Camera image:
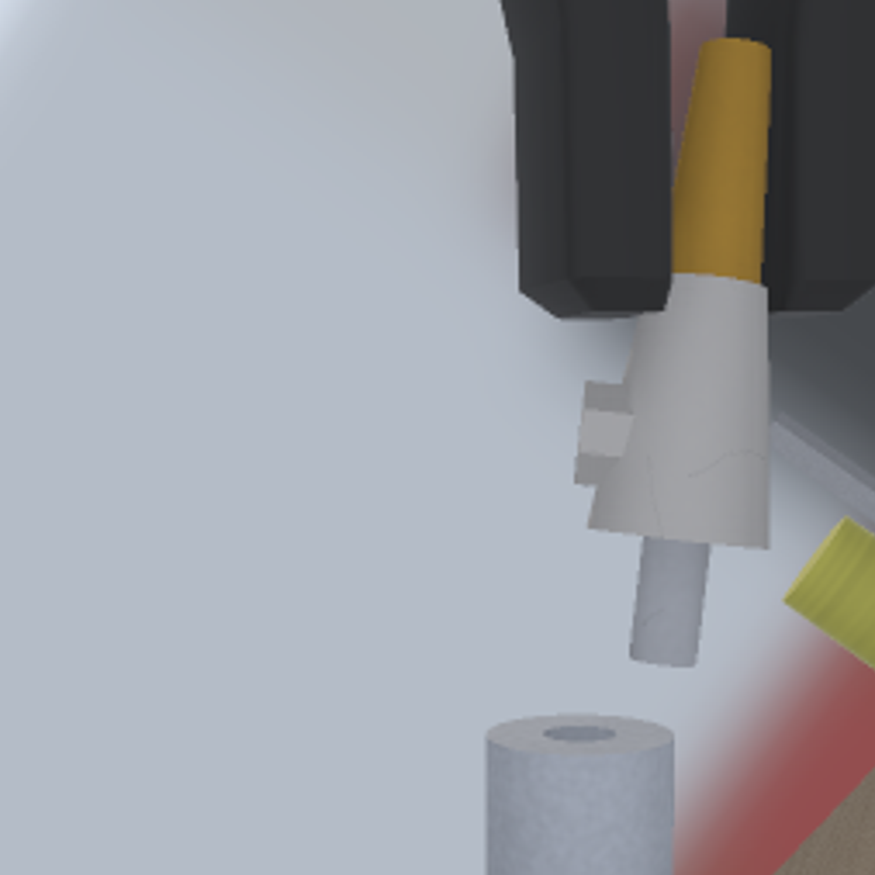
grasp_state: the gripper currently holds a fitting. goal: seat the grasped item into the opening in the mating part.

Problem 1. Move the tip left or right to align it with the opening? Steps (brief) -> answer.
Tip at (662,662), opening at (580,733)
Gap along the axis ≈ 4.8 mm
Pushed straight in, it lands at (661,727)
Its miss has a component of 81.4 px right
Scale that way ≈ 13.99 px/mm
Offset = 81.4 / 13.99 = 5.8 mm
So: Left

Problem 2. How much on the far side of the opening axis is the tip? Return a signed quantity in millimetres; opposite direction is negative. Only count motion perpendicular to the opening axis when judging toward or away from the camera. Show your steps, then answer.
Tip at (662,662), opening at (580,733)
Gap along the axis ≈ 4.8 mm
Pushed straight in, it lands at (661,727)
Its miss has a component of 7.2 px away from the camera
Scale that way ≈ 2.98 px/mm
Offset = 7.2 / 2.98 = 2.4 mm
So: 2.4

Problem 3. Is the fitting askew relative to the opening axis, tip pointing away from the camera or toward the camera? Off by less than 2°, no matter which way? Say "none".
Toward

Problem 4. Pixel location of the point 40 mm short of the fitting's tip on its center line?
(730,95)

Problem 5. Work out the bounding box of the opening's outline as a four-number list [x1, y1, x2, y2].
[543, 725, 616, 741]

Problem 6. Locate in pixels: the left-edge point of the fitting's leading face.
(628,658)

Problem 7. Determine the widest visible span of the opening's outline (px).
73 px

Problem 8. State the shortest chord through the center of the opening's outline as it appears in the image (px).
16 px

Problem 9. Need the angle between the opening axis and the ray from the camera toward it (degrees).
78°

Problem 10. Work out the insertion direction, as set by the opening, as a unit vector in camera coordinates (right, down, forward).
[0.00, 0.99, 0.13]

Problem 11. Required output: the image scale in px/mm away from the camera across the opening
3.1

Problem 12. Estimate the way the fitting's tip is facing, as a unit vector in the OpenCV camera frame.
[-0.11, 0.99, 0.08]

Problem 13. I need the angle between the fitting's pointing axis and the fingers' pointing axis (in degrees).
9°

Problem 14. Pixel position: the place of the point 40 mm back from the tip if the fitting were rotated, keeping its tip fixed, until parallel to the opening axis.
(669,84)

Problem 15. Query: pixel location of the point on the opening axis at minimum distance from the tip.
(580,666)
